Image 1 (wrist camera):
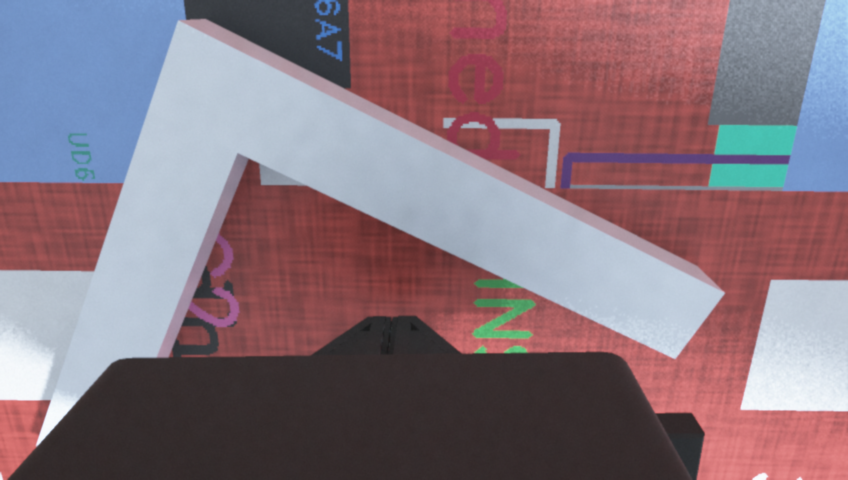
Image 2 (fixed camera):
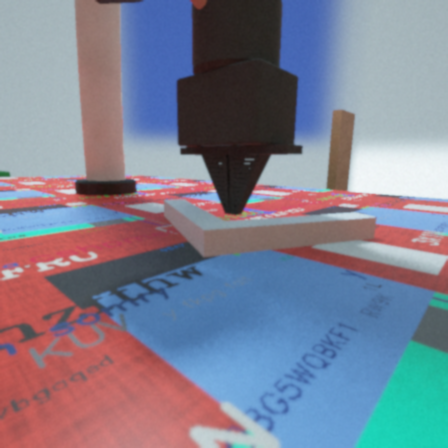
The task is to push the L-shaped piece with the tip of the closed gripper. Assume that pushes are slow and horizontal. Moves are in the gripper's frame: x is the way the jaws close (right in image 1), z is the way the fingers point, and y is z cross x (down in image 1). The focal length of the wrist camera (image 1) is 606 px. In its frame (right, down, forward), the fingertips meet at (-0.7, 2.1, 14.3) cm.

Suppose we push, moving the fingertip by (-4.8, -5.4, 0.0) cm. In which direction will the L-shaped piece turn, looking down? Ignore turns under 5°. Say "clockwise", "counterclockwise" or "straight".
straight

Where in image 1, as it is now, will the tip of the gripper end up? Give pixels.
(146, 102)

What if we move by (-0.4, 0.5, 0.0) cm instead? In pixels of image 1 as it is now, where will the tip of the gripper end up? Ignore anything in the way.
(378, 346)

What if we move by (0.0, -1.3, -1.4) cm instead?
(386, 307)

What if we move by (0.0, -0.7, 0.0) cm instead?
(391, 304)

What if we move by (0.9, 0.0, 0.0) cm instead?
(428, 329)
